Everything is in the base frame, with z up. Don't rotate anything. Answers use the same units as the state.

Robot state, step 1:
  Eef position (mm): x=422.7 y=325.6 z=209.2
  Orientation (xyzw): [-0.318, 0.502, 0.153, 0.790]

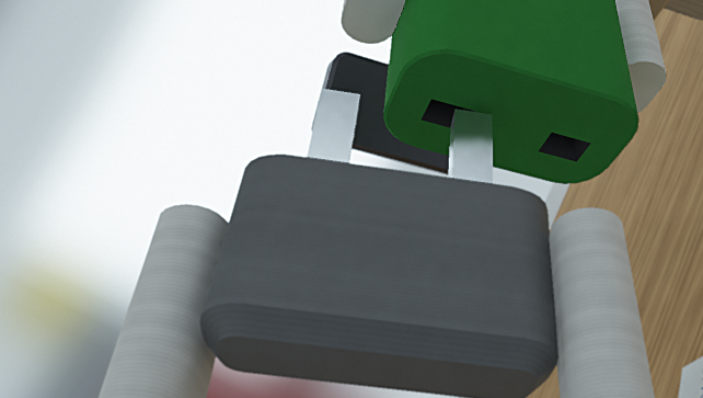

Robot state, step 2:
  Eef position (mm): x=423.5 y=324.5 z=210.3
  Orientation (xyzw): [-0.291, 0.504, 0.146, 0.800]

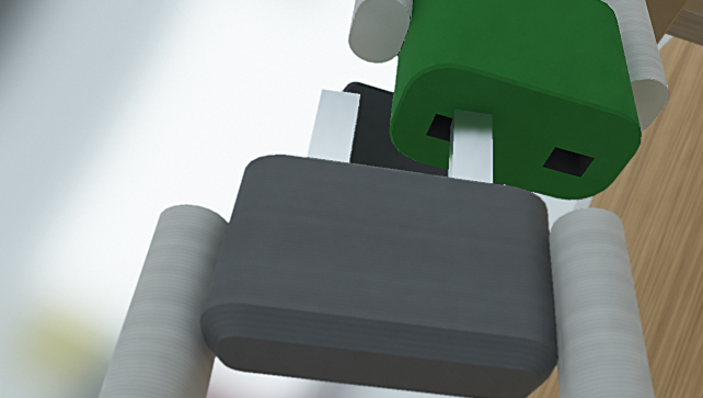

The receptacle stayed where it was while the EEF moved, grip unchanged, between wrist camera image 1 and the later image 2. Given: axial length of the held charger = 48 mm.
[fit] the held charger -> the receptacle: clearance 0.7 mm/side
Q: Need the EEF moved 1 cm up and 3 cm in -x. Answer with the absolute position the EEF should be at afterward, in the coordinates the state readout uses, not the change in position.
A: x=393.5 y=324.5 z=220.3
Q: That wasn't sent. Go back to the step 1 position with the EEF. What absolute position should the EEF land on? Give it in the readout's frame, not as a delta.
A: x=422.7 y=325.6 z=209.2
